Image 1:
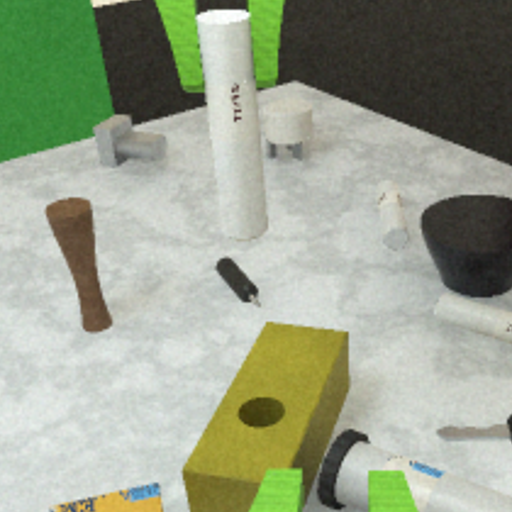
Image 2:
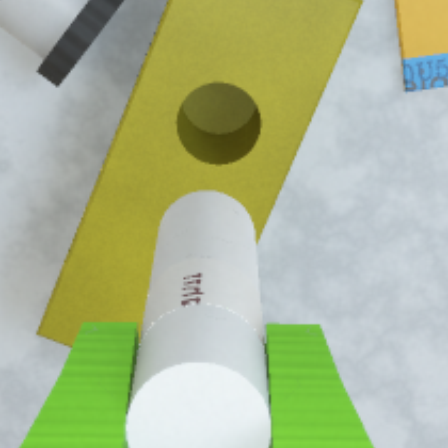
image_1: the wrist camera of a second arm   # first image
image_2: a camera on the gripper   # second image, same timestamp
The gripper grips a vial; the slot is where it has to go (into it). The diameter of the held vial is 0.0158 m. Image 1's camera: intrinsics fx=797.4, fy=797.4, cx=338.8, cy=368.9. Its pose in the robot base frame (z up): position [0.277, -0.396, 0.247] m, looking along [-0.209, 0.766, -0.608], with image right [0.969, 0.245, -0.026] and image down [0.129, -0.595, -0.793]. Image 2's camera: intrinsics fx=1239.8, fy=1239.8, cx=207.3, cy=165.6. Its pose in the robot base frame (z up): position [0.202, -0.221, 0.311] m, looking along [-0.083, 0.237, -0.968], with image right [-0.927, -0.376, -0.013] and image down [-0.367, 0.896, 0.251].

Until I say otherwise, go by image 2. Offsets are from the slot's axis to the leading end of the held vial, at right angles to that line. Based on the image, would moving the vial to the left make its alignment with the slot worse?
Yes

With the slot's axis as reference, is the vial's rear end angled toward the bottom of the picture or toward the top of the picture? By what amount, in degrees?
up, 0.3°
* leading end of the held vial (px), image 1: (246,230)
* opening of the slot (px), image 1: (261,411)
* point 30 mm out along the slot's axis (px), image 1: (255,353)
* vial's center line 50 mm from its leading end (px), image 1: (230,85)
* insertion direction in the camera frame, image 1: [0.03, 0.79, 0.61]
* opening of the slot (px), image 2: (218,123)
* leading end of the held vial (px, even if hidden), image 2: (206,235)
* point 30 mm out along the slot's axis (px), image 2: (218,155)
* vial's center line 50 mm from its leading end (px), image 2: (201,355)
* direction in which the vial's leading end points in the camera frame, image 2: [0.01, -0.25, 0.97]
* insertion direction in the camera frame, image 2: [0.01, -0.25, 0.97]
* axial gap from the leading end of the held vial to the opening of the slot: 82.7 mm
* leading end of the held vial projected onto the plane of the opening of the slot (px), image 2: (211,124)
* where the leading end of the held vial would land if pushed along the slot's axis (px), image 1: (265,411)
